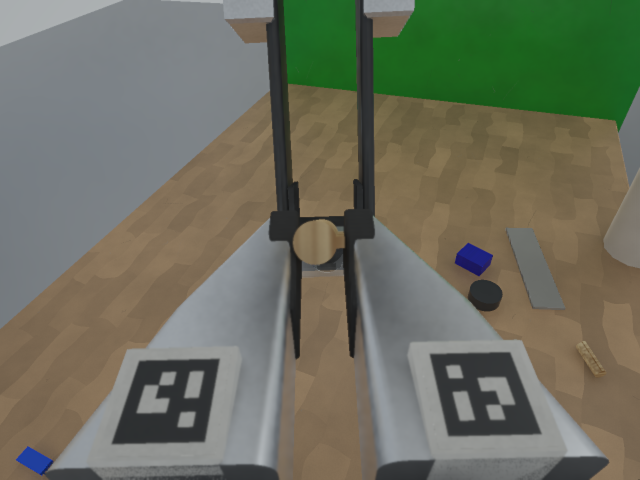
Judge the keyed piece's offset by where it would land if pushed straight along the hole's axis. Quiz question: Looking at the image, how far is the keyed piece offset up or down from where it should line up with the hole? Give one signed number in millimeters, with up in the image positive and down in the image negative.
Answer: +8 mm
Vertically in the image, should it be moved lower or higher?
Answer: Lower
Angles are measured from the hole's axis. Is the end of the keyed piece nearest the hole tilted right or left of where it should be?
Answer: right
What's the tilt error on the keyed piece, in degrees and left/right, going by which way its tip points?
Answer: 1.8° right
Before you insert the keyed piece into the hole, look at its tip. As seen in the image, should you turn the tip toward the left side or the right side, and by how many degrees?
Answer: The left side, 1.8 degrees
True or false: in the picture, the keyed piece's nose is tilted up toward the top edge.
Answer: False
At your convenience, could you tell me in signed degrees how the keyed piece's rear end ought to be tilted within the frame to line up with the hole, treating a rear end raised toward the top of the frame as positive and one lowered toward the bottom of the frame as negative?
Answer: -9.5°
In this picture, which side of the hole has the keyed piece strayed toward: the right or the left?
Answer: It has strayed toward the left.
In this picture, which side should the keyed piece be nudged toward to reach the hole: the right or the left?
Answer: It should be nudged toward the right.
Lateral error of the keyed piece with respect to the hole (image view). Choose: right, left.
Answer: Left
